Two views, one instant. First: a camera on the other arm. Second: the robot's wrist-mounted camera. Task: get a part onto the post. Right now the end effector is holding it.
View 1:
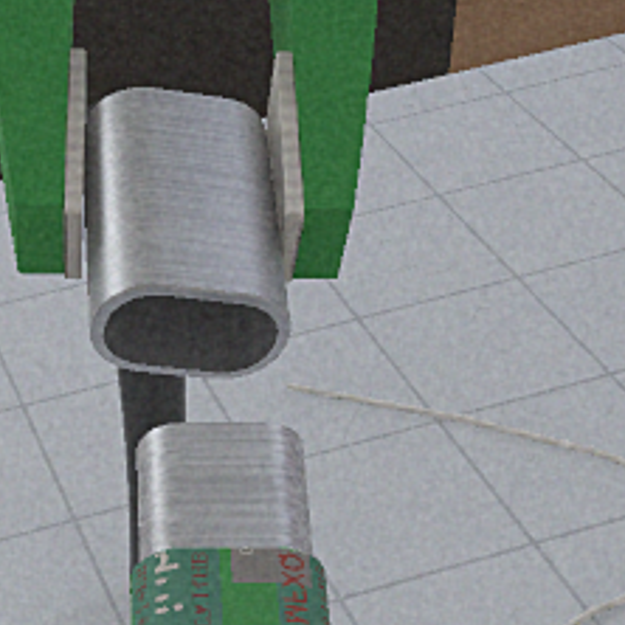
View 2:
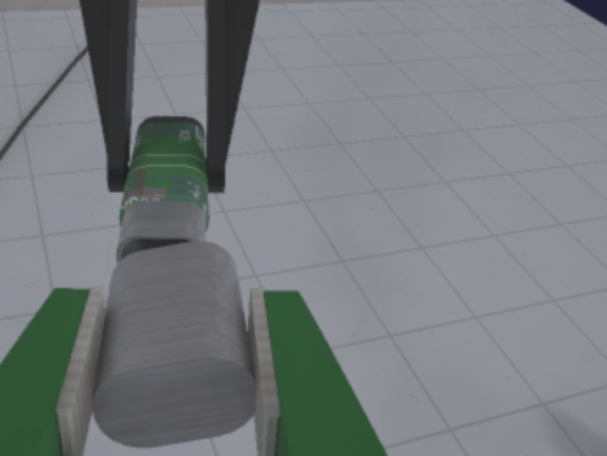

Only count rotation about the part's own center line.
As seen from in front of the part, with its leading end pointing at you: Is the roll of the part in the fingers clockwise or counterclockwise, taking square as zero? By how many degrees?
11° clockwise
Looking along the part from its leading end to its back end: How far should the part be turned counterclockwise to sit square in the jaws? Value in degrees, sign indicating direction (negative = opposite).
11
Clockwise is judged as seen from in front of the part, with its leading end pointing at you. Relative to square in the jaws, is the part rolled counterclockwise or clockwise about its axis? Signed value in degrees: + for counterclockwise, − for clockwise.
-11
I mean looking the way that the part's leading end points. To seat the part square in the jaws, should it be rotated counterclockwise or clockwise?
Clockwise
